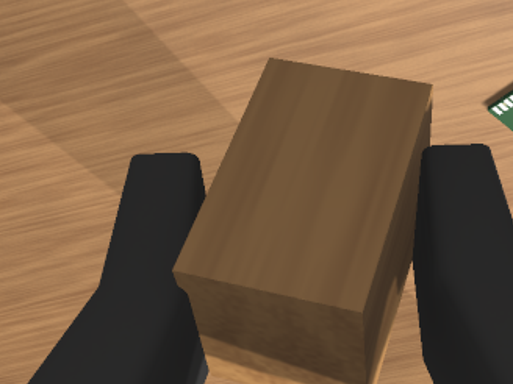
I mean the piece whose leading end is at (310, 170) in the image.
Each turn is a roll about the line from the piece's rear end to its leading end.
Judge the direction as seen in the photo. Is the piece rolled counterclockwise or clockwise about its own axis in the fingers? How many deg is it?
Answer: Clockwise, 18 degrees
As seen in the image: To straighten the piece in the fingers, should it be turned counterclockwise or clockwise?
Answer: Counterclockwise
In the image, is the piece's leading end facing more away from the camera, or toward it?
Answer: Toward
